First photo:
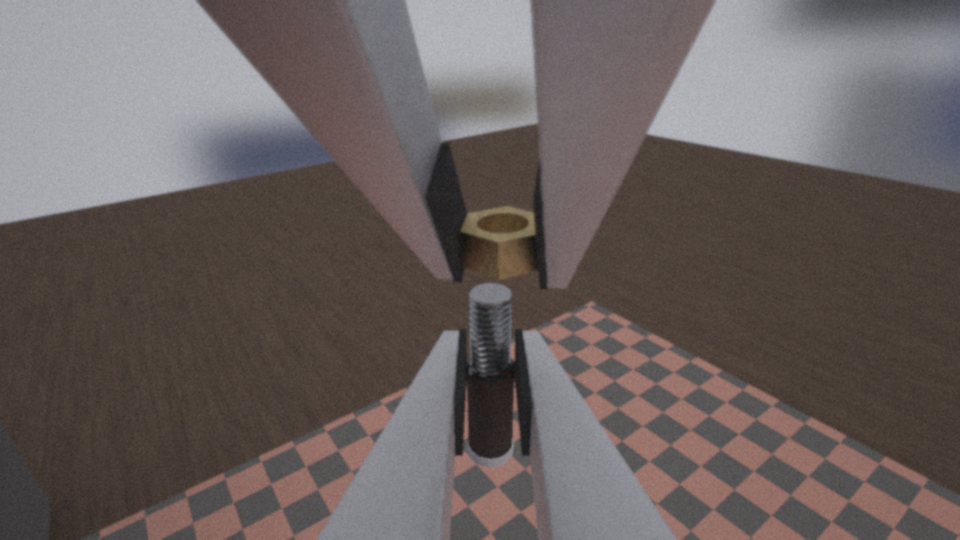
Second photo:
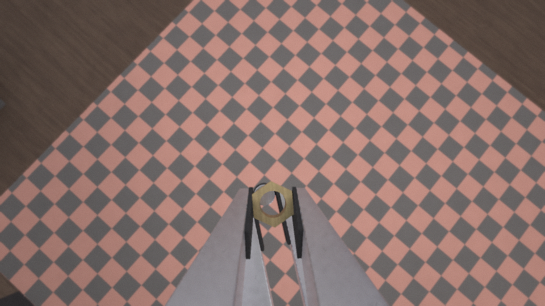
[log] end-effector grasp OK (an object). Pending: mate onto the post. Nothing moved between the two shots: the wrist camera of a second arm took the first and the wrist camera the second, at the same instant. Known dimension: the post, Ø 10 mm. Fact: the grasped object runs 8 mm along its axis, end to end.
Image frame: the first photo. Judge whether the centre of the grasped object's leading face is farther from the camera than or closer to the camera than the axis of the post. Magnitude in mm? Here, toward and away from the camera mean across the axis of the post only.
3.4 mm closer
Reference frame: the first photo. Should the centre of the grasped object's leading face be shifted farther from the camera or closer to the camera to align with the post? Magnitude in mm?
3.4 mm farther
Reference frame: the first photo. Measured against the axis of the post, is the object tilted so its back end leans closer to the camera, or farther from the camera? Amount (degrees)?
1° closer
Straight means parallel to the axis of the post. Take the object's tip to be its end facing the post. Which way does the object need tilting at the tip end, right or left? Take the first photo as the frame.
Left
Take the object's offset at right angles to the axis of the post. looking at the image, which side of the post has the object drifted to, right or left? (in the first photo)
right
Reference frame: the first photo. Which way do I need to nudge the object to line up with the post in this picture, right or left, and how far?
Left, 2.8 mm
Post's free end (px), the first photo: (490, 292)
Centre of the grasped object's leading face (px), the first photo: (503, 259)
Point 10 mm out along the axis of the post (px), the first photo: (490, 253)
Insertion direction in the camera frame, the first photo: [0.01, 0.89, 0.45]
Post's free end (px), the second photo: (264, 195)
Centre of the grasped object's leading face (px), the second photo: (272, 202)
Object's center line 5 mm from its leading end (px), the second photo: (272, 203)
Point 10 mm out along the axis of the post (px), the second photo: (264, 195)
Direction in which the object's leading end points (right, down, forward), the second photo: [-0.02, 0.09, 1.00]
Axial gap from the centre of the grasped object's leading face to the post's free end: 10.1 mm
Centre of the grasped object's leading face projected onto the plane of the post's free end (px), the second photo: (271, 201)
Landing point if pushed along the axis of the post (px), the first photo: (503, 300)
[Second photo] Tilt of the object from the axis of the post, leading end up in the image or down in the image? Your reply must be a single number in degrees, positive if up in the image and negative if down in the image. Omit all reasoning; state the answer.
+2
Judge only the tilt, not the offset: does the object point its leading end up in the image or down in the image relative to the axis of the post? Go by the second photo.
Up
